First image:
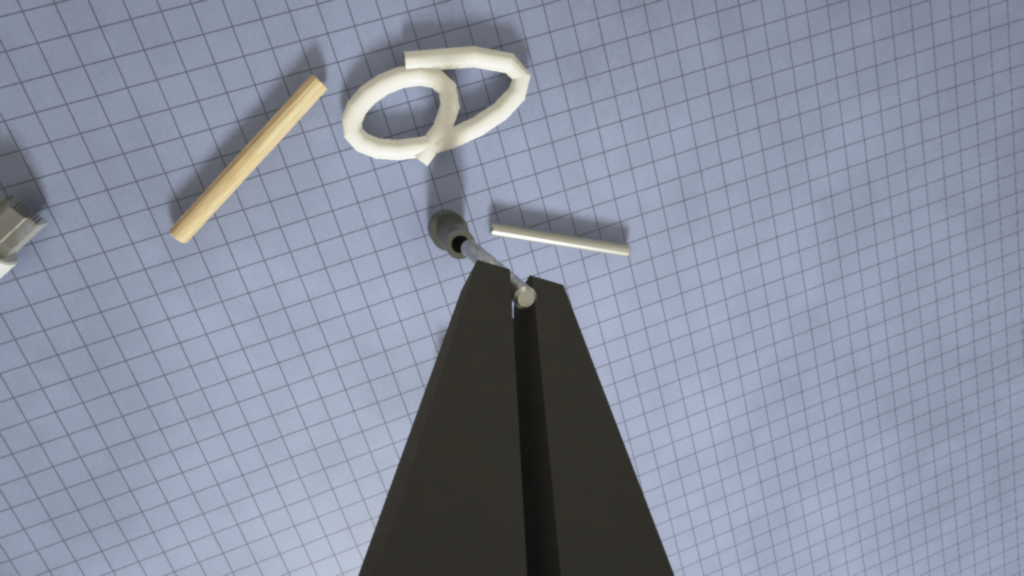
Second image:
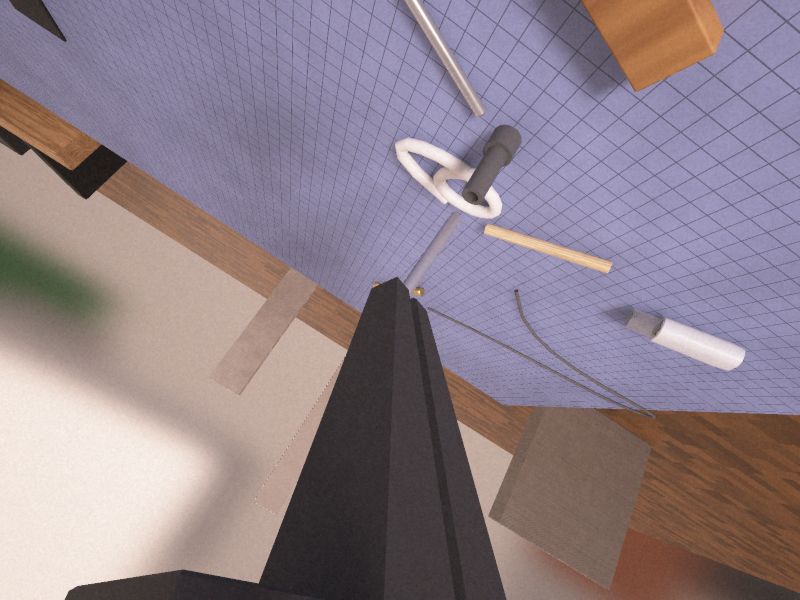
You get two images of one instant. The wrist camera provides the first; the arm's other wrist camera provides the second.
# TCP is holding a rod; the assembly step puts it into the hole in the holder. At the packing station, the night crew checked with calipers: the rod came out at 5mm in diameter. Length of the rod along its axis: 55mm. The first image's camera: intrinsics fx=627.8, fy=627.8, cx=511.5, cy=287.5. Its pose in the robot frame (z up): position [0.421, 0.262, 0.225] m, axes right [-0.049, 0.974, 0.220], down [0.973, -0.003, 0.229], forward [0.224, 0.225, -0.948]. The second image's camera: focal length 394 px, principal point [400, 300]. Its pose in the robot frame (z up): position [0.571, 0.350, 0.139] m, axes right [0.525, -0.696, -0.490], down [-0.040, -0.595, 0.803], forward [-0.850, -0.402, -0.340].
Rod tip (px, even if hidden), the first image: [469, 247]
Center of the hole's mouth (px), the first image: [460, 244]
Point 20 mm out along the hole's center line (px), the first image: [470, 256]
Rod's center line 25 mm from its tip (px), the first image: [490, 266]
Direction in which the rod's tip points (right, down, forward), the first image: [-0.28, -0.25, 0.93]
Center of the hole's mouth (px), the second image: [471, 196]
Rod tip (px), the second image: [457, 215]
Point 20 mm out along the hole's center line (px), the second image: [450, 233]
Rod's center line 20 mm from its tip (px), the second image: [432, 251]
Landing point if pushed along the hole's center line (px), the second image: [469, 195]
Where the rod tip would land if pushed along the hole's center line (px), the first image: [463, 241]

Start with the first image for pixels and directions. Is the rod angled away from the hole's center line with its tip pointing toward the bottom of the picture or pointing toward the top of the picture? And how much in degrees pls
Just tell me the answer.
1.6° up

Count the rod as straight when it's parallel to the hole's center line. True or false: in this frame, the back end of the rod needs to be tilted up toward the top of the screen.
True

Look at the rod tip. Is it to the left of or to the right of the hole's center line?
Right

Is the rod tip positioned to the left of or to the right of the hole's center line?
Right

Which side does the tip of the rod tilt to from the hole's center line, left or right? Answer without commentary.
Left

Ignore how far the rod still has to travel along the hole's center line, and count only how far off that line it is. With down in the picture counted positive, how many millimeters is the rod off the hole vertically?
-0.8 mm

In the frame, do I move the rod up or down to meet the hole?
down

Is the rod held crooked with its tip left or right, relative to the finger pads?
Left

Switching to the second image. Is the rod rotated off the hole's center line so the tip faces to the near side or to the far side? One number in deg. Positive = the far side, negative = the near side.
2.8

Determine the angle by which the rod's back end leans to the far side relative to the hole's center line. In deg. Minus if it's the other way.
-2.8

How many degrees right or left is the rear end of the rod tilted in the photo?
2.6° left.

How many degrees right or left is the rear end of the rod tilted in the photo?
2.6° left.
